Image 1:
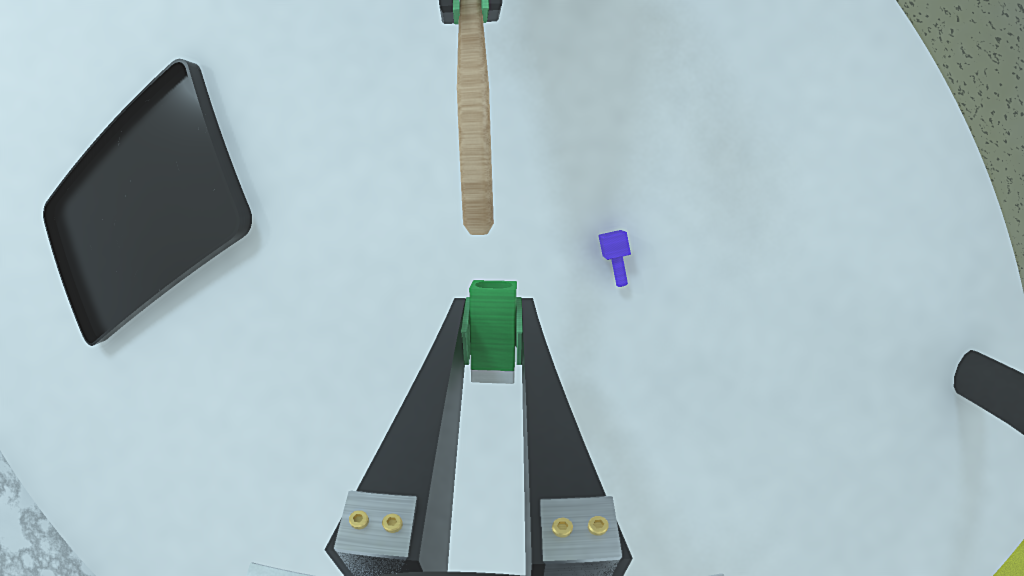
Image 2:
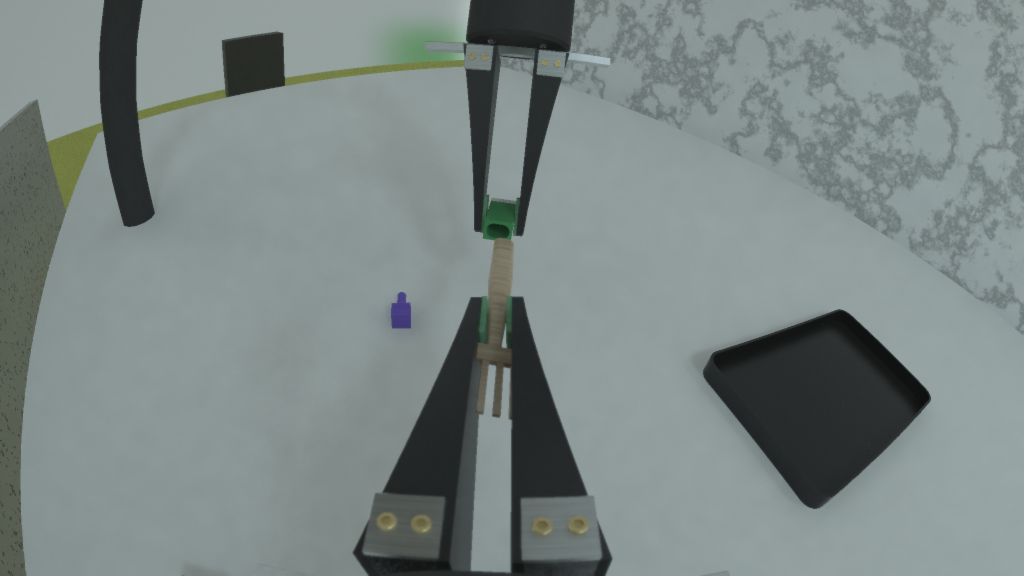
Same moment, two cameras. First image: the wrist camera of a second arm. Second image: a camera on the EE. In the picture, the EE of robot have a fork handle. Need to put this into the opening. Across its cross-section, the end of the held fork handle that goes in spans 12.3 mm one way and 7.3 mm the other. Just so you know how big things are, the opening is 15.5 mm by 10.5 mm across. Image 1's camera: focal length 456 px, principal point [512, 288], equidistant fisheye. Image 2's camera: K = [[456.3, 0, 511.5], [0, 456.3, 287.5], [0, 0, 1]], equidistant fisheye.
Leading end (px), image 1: [478, 233]
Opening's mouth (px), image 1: [493, 284]
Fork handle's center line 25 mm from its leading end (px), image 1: [476, 170]
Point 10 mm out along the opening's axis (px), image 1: [493, 261]
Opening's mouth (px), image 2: [497, 231]
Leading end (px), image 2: [504, 242]
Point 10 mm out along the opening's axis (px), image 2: [496, 237]
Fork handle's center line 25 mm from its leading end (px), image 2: [502, 257]
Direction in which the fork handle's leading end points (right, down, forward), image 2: [0.02, -0.44, 0.90]
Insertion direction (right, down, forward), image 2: [0.07, -0.52, 0.85]
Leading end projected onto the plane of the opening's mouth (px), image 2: [507, 227]
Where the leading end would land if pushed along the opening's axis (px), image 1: [479, 286]
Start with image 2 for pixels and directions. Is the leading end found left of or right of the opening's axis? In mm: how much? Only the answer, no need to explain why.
5 mm right
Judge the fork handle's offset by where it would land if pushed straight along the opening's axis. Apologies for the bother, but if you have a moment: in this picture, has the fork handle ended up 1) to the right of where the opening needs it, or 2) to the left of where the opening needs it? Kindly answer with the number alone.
1
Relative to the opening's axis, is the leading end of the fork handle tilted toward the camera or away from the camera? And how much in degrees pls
6° away
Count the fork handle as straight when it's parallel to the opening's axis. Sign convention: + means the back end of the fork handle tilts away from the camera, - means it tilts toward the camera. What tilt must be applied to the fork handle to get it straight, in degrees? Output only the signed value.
+6
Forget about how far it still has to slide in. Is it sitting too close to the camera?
Yes
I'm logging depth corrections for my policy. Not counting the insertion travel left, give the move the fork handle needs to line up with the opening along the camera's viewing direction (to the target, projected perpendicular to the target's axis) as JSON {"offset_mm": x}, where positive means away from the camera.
{"offset_mm": 4}
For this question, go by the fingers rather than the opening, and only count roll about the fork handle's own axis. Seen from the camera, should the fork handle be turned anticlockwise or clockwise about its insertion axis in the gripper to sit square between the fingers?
Anticlockwise
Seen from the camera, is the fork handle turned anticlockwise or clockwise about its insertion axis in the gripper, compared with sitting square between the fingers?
Clockwise
